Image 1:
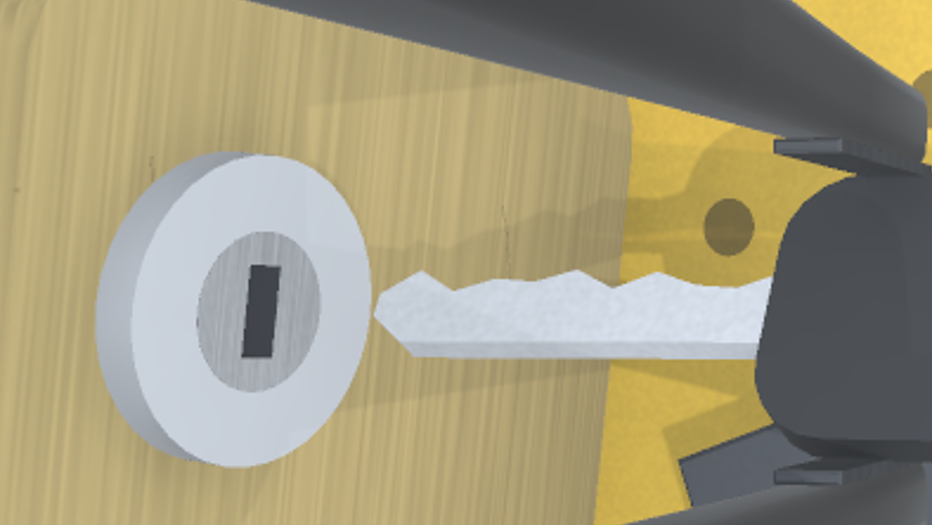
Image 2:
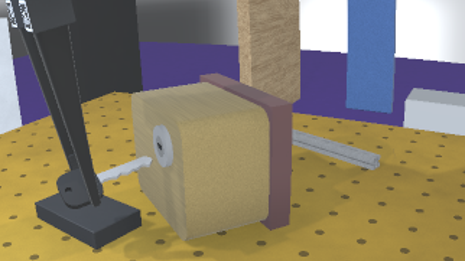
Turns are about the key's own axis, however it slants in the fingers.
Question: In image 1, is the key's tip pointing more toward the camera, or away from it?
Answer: Away
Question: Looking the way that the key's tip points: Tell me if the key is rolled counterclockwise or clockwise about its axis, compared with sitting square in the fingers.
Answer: Clockwise
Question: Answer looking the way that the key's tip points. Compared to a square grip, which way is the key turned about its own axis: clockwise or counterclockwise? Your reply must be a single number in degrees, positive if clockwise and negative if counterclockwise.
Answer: 30
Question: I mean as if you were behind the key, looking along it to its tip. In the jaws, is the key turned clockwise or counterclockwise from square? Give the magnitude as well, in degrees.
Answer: Clockwise, 30°
